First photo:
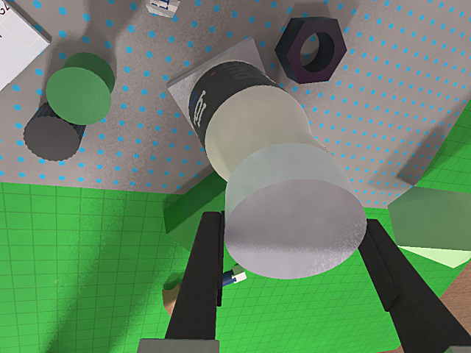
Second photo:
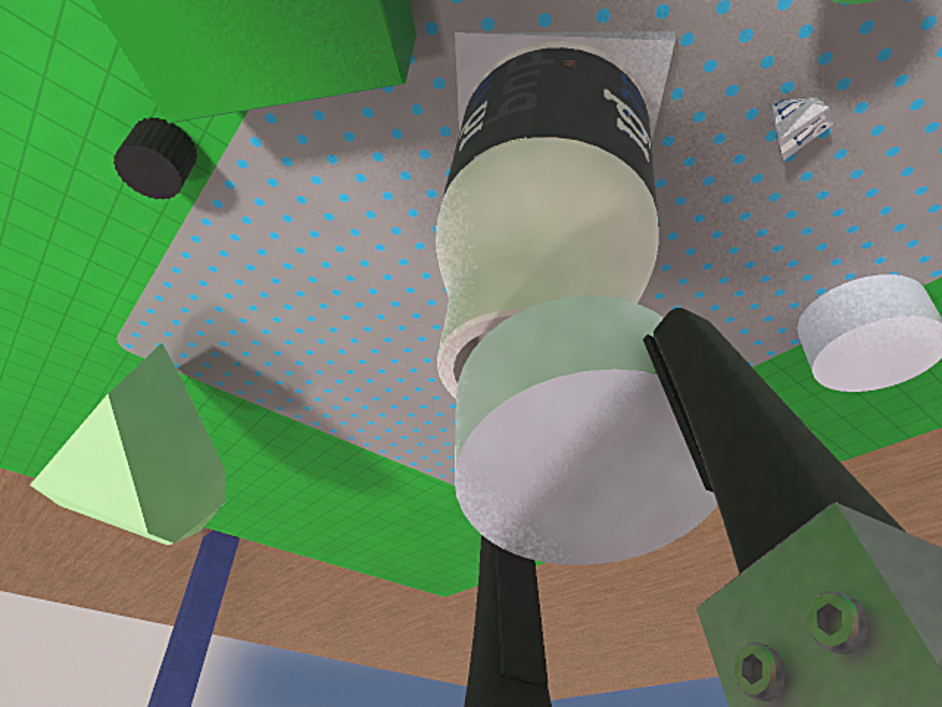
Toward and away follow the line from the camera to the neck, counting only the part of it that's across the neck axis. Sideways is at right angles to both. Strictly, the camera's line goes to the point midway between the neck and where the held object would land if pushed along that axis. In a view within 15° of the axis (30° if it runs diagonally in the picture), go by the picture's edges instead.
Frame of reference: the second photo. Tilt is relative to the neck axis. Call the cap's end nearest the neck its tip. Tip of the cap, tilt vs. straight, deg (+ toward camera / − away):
-16°

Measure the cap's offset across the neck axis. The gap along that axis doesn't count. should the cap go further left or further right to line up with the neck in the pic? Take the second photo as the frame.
further left

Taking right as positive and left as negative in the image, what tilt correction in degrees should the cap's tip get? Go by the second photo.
9°

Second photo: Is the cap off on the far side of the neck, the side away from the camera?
No
